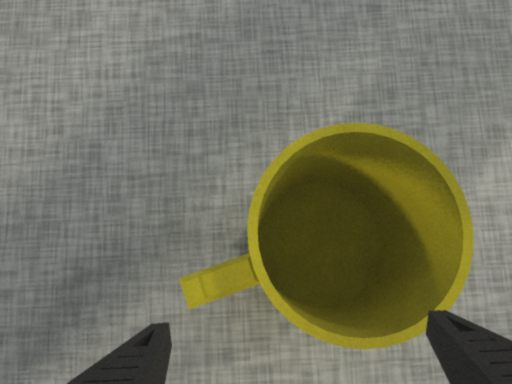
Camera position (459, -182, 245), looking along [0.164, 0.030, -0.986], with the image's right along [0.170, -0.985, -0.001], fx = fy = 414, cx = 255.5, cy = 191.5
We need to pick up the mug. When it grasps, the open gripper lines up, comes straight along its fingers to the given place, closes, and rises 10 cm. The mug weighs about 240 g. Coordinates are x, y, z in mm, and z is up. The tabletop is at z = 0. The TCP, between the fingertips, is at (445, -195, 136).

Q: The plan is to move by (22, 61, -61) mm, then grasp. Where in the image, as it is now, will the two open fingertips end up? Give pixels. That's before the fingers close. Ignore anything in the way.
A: (68, 226) and (225, 219)

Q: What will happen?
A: A finger hits the mug on the way in.

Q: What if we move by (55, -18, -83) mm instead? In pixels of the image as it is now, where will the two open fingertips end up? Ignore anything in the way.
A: (268, 191) and (406, 185)

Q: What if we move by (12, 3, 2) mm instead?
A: (166, 285) and (422, 273)

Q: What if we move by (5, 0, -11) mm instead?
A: (182, 308) and (413, 298)

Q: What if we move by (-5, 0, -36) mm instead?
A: (189, 330) and (382, 321)

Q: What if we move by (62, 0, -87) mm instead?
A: (233, 171) and (367, 165)

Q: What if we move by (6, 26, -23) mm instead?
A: (108, 288) and (317, 279)

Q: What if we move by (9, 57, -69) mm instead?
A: (77, 259) and (230, 252)
